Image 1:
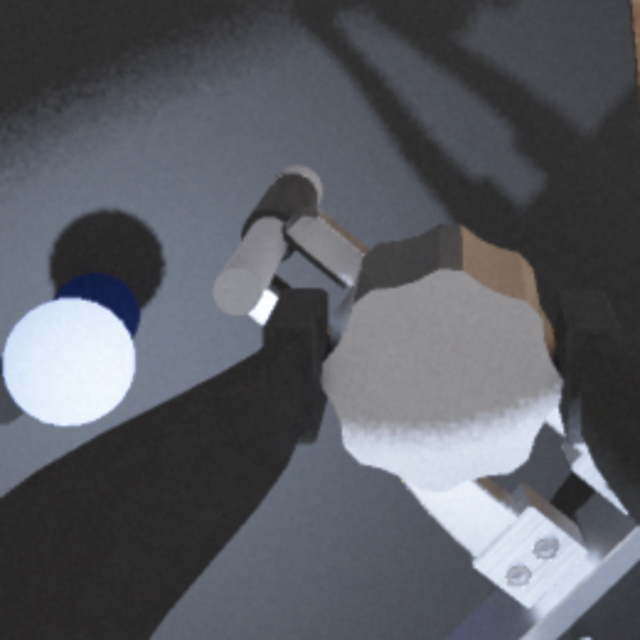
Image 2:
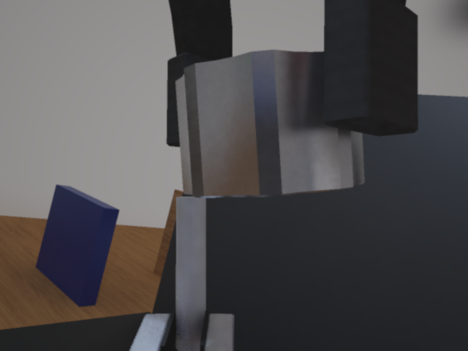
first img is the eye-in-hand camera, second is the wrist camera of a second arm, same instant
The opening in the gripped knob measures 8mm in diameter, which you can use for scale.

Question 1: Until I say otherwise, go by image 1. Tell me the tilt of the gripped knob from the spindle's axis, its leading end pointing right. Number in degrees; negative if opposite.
-1
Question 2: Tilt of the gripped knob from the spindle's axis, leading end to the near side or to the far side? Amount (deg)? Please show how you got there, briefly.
Leading end at [442, 327]
20 mm back along its center line: [442, 379]
If it were straight, that would be at [442, 367]
The difference has a component of 11.3 px to the far side
At about 6.79 px/mm, that's 11.3 / 6.79 = 1.7 mm
Its back end leans asin(1.7 / 20) = 5° that way, so its leading end points to the near side
Answer: 5° to the near side
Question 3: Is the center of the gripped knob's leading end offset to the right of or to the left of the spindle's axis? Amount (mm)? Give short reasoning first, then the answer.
Leading end at [442, 327], spindle at [237, 292]
Gap along the axis ≈ 2.5 mm
Pushed straight on, it lands at [442, 322]
Its miss has a component of 205.7 px right
Scale that way ≈ 6.35 px/mm
Offset = 205.7 / 6.35 = 32.4 mm
Answer: 32.4 mm right
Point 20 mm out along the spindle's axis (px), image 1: [215, 328]
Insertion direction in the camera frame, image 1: [-0.02, -0.17, 0.98]
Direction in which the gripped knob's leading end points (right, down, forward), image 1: [-0.01, -0.26, 0.97]
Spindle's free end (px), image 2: [191, 197]
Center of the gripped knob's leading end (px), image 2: [272, 188]
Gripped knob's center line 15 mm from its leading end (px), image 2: [267, 109]
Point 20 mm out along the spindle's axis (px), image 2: [191, 120]
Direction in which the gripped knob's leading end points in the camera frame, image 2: [0.06, 1.00, 0.05]
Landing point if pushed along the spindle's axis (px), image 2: [272, 201]
